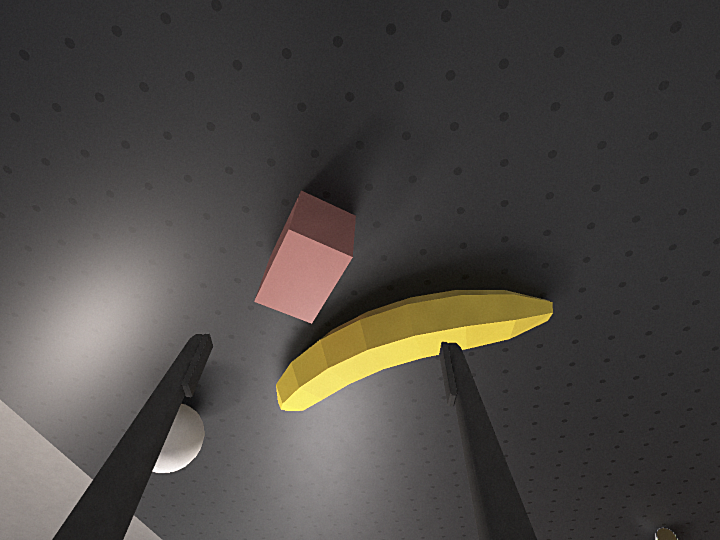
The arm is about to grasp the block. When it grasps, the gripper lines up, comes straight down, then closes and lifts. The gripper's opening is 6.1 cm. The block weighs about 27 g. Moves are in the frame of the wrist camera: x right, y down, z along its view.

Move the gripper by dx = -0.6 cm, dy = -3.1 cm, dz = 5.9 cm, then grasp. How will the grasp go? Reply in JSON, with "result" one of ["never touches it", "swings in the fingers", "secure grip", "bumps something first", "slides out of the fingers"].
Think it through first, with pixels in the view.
Open fingertips: (248, 240) and (397, 244)
Their height above the table: 1.4 cm
Way in: clear.
The fingers overlap it by 1.7 cm from their tips.
Width at the pads: 3.0 cm
Once gripped, the pads press on it about 25° from head-on.
Weight: about 27 g
Center of mass: (306, 257), 0.7 cm horizontally from the middle of where it's gripped
The pads can hold that.
Answer: {"result": "secure grip"}

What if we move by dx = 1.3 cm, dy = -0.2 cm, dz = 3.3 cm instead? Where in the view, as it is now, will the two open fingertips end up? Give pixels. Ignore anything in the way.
(283, 316) and (459, 322)

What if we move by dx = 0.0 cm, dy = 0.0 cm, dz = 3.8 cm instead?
(249, 321) and (419, 327)

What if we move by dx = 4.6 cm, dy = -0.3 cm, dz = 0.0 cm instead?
(384, 329) and (613, 337)

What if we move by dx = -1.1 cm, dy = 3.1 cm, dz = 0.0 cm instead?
(171, 456) and (399, 465)
